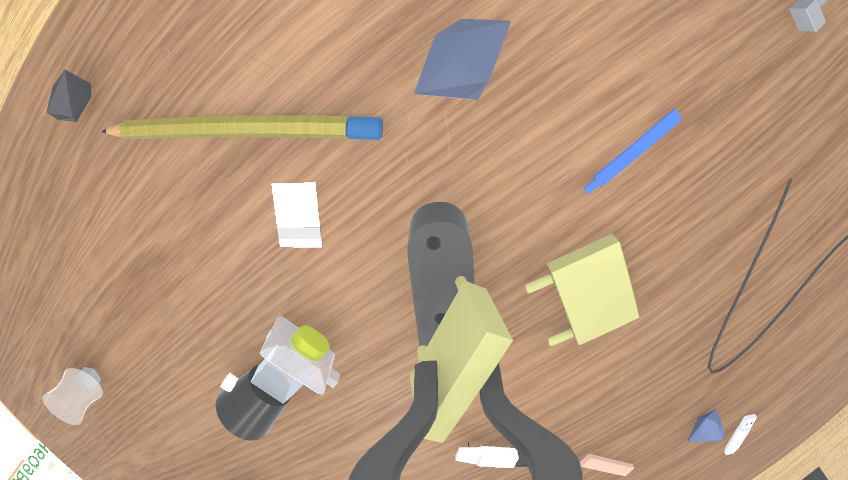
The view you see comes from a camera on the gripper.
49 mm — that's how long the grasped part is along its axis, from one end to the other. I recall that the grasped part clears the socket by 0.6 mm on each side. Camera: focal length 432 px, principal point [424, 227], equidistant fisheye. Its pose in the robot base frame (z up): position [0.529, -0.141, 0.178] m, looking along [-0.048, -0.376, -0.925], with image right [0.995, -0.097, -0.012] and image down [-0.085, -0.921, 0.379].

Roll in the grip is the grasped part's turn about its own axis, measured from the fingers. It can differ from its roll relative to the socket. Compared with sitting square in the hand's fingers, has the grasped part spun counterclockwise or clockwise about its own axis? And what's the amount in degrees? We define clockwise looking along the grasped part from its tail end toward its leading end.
31 degrees clockwise
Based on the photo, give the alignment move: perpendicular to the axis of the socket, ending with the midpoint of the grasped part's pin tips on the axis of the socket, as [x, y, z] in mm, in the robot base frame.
[-0.3, 13.5, 0.0]
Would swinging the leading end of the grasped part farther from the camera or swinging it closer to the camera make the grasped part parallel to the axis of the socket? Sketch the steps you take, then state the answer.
Leading end at [440, 316]
30 mm back along its center line: [453, 359]
If it were straight, that would be at [442, 362]
The difference has a component of 2.4 px closer to the camera
At about 2.12 px/mm, that's 2.4 / 2.12 = 1.1 mm
Its tail end leans asin(1.1 / 30) = 2° that way, so its leading end points farther from the camera
Answer: Closer
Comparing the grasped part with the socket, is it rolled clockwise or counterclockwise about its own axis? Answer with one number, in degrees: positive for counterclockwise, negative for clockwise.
-31
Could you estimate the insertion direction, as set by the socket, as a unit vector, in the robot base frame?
[0.00, 0.00, -1.00]
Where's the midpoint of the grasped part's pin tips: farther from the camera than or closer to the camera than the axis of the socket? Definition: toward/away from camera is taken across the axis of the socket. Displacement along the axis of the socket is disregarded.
Farther
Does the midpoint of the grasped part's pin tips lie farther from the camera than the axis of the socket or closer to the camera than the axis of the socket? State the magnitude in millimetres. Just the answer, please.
13.5 mm farther
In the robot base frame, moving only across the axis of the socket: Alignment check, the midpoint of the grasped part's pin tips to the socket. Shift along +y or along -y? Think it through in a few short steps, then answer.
Move right ≈ -1.0 mm, along [1.00, -0.05, 0.00]
Move farther from the camera ≈ -13.5 mm, along [-0.05, -1.00, 0.00]
y: -1.0 × -0.05 + -13.5 × -1.0 = 13.6 mm
Answer: +y
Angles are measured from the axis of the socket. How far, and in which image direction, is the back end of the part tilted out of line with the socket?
7° to the right
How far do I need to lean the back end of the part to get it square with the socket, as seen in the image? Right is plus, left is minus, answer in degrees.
-7°
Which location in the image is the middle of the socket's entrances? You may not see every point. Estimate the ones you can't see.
[437, 282]
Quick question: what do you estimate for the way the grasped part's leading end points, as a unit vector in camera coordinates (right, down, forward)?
[-0.12, -0.34, 0.93]
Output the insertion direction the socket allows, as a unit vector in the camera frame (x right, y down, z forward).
[0.01, -0.38, 0.93]
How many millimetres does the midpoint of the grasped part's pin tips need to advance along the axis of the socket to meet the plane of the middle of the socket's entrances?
4.6 mm
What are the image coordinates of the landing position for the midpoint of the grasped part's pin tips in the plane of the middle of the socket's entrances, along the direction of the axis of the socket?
[440, 310]
